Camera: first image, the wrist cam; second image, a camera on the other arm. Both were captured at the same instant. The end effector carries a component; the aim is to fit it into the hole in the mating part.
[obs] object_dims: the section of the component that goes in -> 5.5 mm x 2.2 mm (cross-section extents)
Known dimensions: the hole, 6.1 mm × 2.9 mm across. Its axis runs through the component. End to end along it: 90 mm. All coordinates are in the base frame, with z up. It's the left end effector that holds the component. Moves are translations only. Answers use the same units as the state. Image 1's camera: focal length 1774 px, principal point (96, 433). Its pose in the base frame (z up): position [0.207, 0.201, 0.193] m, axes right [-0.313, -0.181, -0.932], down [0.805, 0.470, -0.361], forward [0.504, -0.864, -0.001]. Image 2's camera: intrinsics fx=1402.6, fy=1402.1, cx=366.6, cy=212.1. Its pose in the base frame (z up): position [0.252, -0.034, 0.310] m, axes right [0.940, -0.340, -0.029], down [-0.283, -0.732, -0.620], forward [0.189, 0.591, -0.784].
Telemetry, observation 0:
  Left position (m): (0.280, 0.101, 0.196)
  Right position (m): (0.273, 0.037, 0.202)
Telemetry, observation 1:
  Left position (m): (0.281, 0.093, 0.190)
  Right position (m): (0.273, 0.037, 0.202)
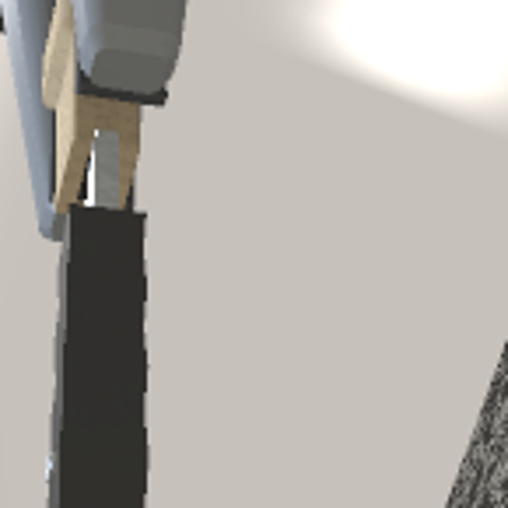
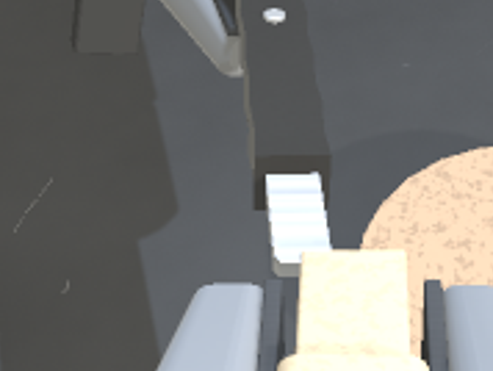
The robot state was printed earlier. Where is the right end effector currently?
(0.273, 0.037, 0.202)

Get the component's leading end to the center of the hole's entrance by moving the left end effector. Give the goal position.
(0.285, 0.091, 0.190)
